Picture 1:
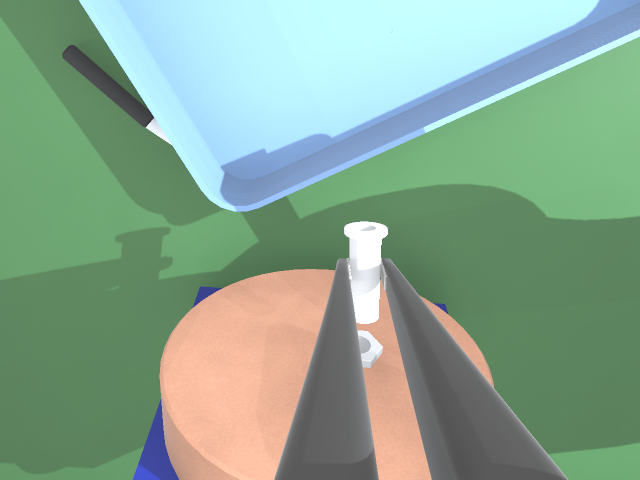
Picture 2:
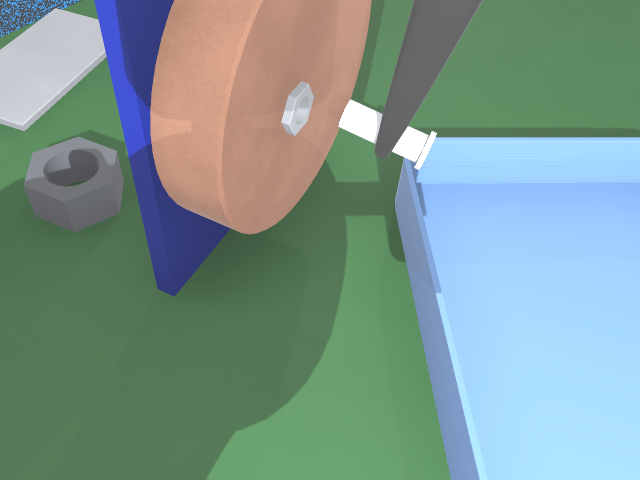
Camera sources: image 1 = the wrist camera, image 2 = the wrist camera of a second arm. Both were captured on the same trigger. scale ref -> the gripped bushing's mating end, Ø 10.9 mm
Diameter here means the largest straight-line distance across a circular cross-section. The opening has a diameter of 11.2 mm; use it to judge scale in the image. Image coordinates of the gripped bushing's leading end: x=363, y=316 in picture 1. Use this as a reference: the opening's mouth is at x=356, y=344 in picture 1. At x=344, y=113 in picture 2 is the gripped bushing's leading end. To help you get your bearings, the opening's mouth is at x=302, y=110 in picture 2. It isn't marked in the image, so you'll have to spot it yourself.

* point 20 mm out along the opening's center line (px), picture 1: x=362, y=301
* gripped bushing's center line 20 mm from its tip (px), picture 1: x=364, y=264
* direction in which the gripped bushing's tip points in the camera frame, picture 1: [0.00, 0.95, 0.32]
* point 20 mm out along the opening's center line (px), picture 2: x=349, y=127
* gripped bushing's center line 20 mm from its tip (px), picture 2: x=394, y=136
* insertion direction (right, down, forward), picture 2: [-0.89, -0.37, 0.26]
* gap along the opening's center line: 17.6 mm
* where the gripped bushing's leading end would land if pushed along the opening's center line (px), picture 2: x=302, y=98
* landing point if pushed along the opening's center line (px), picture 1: x=357, y=354
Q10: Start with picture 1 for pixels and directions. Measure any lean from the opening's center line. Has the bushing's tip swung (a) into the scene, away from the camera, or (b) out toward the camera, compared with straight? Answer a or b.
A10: b
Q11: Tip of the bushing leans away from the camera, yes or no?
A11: No
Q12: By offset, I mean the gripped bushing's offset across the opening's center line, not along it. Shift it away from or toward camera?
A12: Away
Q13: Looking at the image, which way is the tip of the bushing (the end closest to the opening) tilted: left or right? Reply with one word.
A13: right
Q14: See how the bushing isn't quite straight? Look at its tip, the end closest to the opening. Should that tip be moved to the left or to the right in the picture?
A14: Left
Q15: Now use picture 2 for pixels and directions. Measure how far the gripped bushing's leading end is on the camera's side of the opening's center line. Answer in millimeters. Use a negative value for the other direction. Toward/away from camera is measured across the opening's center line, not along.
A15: +3.9
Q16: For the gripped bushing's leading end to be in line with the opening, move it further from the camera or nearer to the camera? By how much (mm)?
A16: further, 3.9 mm
